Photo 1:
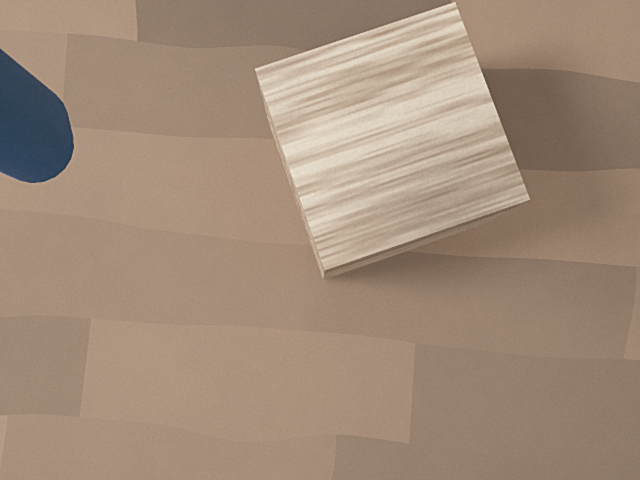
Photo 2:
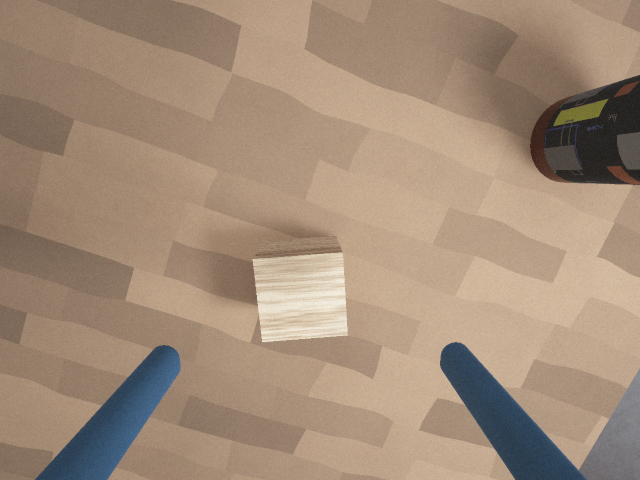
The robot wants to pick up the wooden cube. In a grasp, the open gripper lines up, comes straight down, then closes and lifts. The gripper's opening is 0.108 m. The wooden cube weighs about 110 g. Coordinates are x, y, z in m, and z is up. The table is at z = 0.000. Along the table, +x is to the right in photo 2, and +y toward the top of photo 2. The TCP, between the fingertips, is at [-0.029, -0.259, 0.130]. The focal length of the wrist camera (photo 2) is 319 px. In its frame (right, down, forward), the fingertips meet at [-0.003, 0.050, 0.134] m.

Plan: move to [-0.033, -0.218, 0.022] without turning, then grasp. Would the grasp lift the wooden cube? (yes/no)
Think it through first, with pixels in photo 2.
Open fingertips: [230, 223] and [378, 223]
Their height above the table: 0.022 m
Way in: clear.
Between the pads: nothing. They close 0.005 m to the side of it.
Answer: no
